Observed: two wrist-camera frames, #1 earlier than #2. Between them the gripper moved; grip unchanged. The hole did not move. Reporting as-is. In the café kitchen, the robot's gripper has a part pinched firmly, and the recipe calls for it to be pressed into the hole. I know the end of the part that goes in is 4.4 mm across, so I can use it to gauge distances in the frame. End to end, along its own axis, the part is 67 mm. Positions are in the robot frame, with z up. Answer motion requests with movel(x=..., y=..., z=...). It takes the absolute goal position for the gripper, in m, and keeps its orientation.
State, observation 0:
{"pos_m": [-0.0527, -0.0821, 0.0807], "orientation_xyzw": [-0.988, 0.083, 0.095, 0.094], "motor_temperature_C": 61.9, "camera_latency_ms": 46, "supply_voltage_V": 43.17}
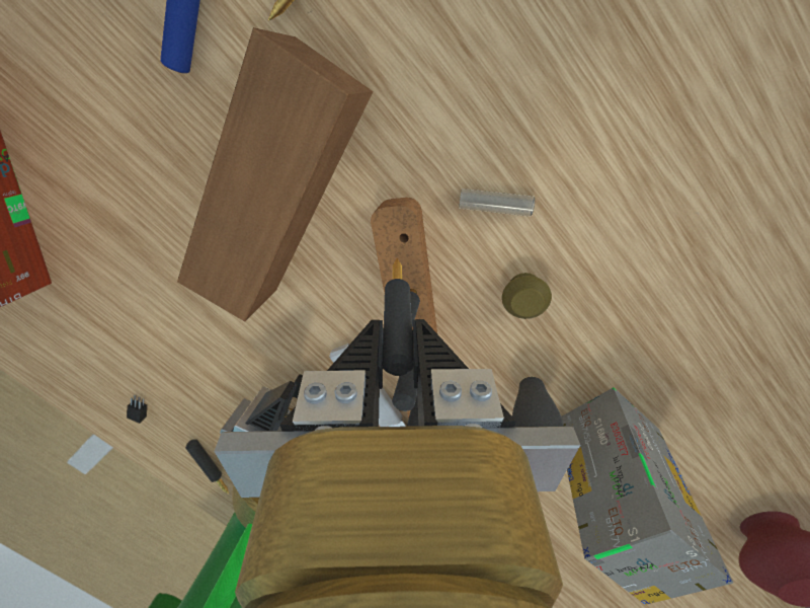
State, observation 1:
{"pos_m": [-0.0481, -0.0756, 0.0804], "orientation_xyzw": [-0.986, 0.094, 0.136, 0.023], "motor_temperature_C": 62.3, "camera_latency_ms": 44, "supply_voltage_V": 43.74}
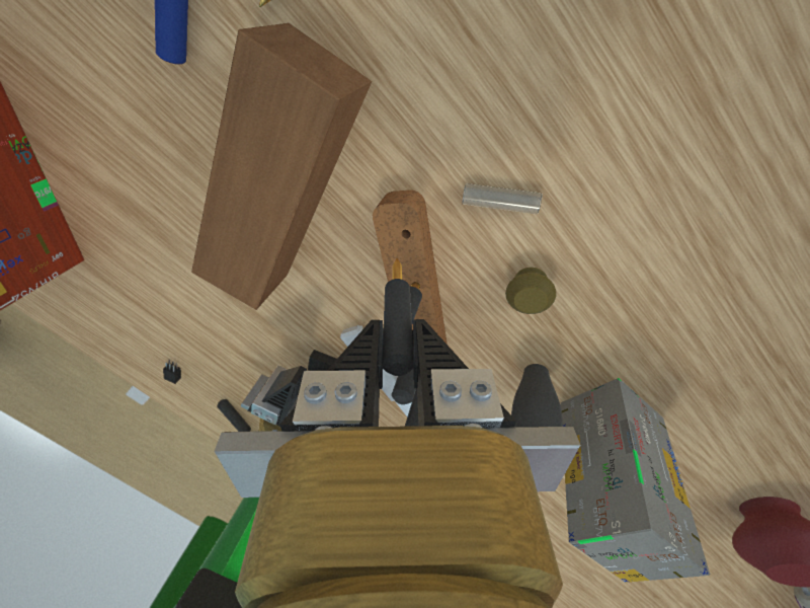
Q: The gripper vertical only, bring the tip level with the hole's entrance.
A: movel(x=-0.0481, y=-0.0756, z=0.0640)

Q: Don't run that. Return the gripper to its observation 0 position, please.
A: movel(x=-0.0527, y=-0.0821, z=0.0807)
